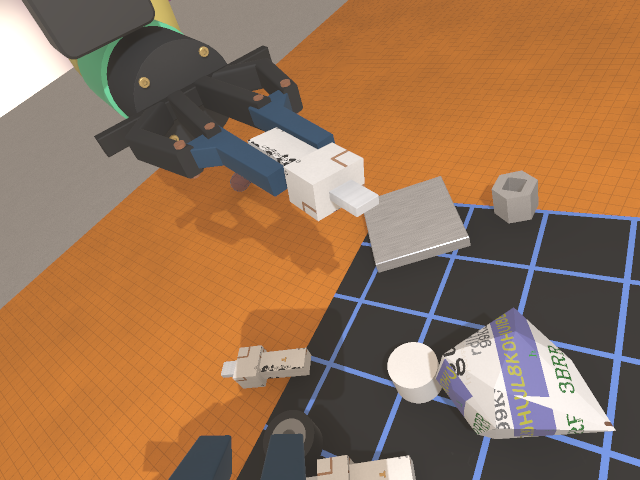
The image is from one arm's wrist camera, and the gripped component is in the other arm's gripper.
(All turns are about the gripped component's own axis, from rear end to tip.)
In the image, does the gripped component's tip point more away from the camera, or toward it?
Toward

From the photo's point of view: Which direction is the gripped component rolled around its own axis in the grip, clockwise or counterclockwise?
Clockwise

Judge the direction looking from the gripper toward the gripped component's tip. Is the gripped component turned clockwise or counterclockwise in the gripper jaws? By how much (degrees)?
8 degrees counterclockwise

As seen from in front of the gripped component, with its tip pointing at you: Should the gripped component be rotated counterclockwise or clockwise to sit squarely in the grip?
Counterclockwise
